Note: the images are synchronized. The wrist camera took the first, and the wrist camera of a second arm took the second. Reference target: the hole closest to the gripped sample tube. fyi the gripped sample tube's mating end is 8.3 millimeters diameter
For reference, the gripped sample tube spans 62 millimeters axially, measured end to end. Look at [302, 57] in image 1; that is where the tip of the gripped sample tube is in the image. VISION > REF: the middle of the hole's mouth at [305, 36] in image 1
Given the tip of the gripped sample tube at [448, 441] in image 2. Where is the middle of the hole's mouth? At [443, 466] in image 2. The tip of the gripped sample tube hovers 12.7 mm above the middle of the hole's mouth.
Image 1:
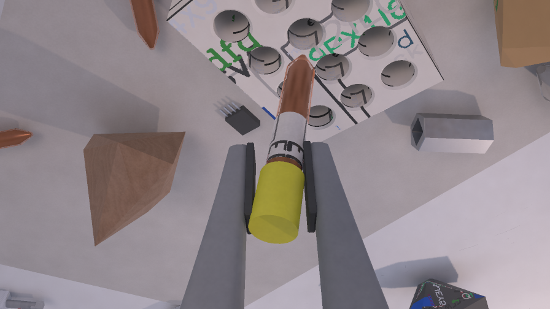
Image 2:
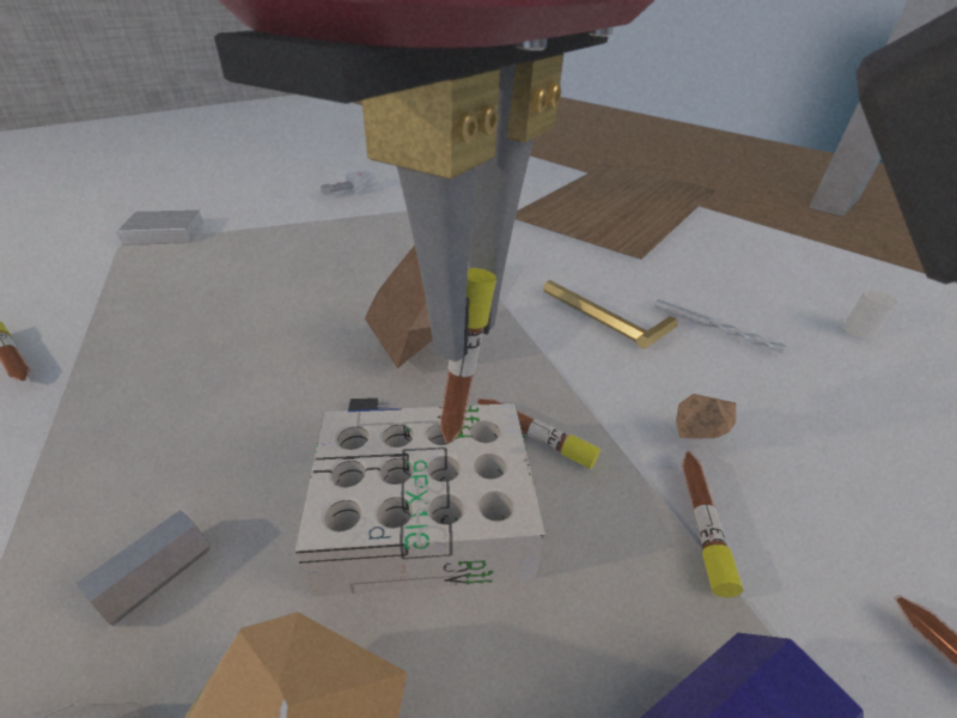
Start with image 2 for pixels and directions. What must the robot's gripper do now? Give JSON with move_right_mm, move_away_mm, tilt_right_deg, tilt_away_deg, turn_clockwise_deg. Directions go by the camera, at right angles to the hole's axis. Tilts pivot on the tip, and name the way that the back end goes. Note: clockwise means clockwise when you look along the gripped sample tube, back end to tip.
{"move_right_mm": -1.7, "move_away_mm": -0.7, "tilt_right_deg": -8, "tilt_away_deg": -6, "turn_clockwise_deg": 0}
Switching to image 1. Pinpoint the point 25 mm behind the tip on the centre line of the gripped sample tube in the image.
[293, 110]
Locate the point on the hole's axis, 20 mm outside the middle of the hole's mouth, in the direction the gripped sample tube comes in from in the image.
[309, 75]
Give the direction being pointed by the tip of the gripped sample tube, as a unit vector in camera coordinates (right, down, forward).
[0.14, -0.71, 0.68]
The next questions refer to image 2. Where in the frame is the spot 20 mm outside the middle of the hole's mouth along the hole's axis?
[443, 428]
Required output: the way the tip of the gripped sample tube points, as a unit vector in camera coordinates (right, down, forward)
[-0.16, 0.83, 0.53]
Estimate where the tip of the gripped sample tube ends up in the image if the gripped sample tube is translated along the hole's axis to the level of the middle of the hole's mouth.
[448, 465]
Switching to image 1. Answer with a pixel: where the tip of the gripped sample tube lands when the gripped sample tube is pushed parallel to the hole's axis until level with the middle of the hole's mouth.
[300, 33]
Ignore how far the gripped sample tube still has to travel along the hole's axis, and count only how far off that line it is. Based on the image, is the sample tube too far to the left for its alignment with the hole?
Yes
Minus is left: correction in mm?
1.4 mm
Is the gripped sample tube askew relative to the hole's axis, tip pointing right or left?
Right
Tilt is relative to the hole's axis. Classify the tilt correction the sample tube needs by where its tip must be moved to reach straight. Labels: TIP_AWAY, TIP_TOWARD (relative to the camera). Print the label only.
TIP_TOWARD
